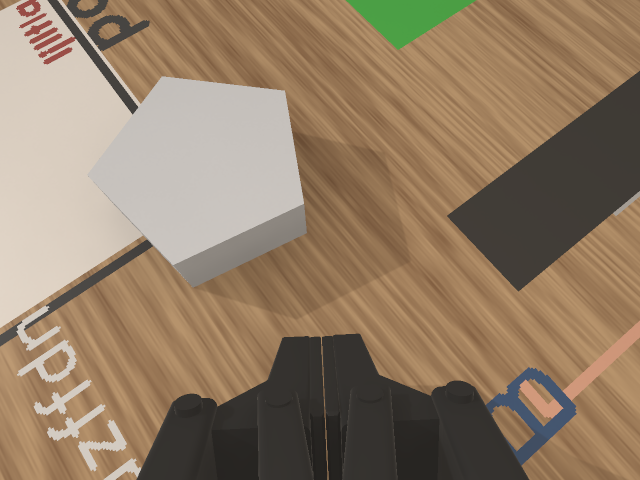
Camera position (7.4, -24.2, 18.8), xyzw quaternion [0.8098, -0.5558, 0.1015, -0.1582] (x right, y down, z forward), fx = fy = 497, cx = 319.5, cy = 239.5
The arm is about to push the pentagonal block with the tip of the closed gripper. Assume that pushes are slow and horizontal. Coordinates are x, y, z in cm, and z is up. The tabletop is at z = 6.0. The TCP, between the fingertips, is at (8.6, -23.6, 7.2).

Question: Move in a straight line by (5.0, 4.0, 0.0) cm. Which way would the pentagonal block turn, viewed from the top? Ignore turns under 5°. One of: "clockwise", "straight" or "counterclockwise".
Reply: counterclockwise

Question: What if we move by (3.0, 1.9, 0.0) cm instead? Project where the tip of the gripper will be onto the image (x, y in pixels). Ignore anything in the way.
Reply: (296, 233)
